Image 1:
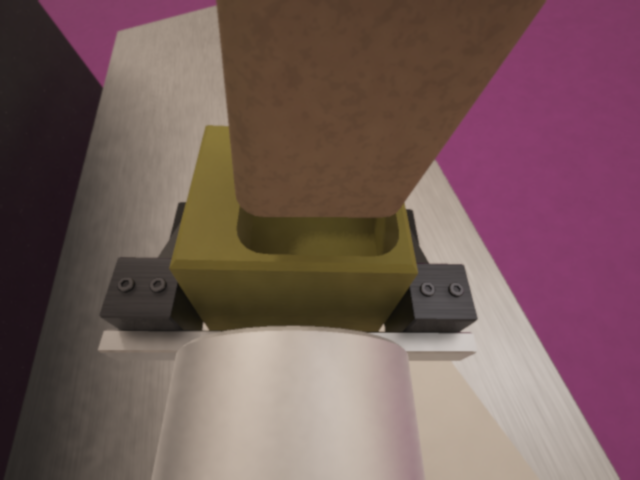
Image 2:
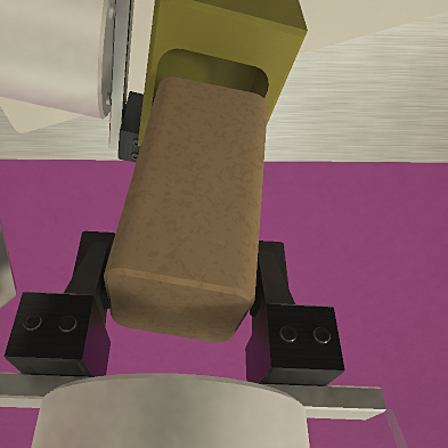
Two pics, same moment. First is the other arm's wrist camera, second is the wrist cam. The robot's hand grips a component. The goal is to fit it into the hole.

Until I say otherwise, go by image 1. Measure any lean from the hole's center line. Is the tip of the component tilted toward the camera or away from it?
away
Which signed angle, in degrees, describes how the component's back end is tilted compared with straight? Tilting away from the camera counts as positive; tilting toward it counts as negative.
-5°
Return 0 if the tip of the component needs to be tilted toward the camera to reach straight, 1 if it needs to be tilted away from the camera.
0
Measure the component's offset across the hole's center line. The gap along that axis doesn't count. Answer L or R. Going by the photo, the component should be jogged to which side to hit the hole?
R
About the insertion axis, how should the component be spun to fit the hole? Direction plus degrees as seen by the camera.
CW 5°
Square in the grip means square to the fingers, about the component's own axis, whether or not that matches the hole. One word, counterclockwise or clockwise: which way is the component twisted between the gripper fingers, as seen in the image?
clockwise
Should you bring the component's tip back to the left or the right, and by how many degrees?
The right, 6°
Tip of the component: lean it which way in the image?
Right
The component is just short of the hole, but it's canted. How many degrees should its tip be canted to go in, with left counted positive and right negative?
-6°
